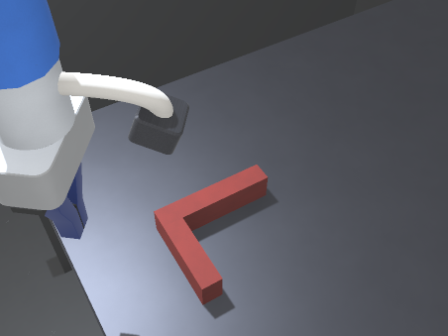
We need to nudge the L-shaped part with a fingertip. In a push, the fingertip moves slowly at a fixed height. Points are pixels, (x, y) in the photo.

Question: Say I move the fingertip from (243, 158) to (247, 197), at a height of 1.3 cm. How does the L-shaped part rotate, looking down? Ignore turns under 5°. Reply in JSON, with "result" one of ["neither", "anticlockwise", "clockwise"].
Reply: {"result": "clockwise"}
